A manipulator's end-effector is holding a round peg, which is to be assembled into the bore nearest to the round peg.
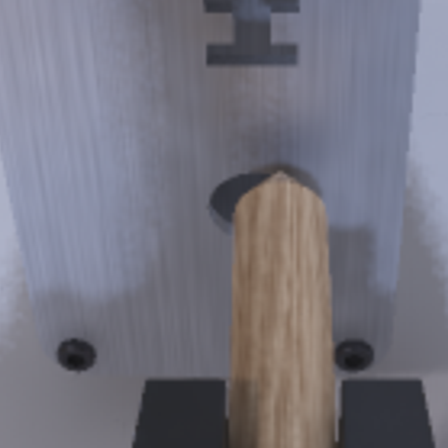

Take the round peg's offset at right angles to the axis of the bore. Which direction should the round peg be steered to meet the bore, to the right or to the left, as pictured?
It should be steered to the left.
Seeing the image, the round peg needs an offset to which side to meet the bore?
The left
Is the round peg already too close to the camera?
Yes
